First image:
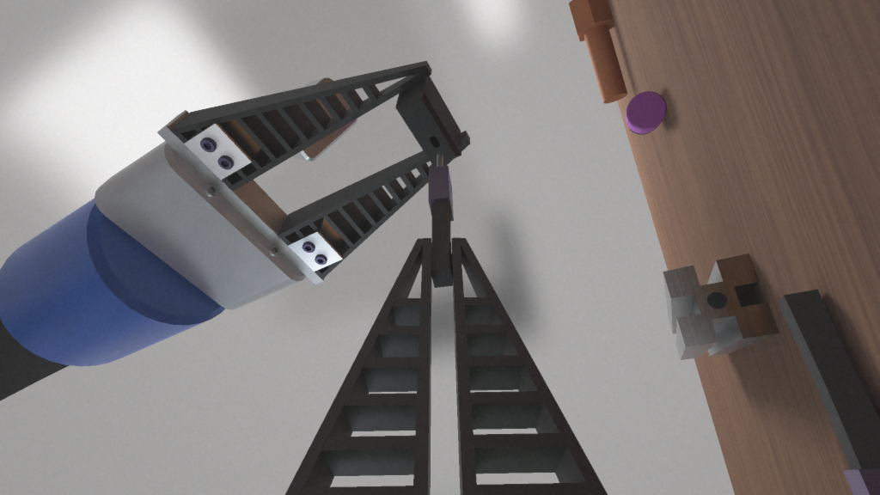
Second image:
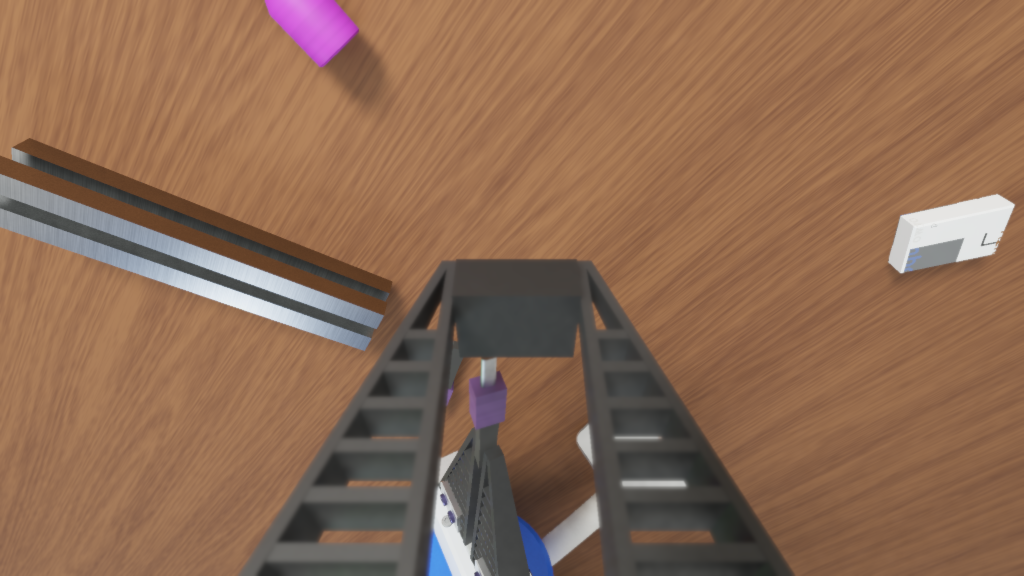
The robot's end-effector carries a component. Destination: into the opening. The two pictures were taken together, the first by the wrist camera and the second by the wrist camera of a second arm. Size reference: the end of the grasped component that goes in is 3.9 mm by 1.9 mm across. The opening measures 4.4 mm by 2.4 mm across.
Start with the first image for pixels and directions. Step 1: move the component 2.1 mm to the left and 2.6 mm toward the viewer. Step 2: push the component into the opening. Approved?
No. Swing the component's back end 3° toward the viewer, pivoting on its tip. Twist it 20° anticlockwise, as seen from its back end. Then make that move, and guide it straight in.
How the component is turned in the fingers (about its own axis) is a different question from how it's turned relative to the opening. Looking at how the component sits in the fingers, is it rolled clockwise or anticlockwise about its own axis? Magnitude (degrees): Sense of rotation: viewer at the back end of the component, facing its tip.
anticlockwise, 8°
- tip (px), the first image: (440, 158)
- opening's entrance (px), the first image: (434, 142)
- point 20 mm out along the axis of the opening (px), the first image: (432, 173)
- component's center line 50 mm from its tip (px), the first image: (442, 270)
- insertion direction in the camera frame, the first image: [0.01, -0.64, 0.77]
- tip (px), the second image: (488, 356)
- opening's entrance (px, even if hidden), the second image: (502, 342)
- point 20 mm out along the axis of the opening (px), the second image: (504, 390)
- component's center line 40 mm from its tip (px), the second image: (486, 438)
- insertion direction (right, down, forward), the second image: [0.00, -0.70, -0.71]
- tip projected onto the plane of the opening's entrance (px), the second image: (487, 340)
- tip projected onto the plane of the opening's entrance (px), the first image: (440, 149)
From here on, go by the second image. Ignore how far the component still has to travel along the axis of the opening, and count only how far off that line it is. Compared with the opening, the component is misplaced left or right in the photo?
Left
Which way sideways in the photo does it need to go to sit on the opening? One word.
right
